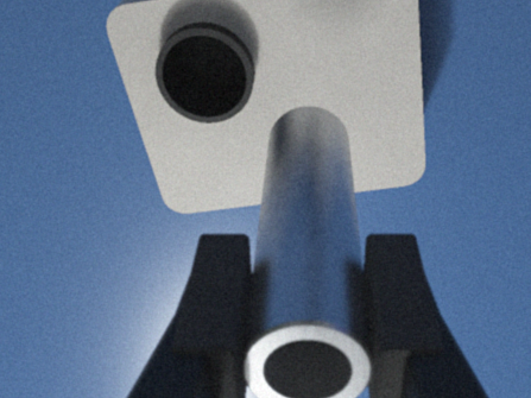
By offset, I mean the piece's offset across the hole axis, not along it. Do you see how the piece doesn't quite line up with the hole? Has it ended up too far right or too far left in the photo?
It's ended up too far right.
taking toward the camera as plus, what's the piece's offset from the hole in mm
-2 mm
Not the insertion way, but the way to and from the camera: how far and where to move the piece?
2 mm closer to the camera
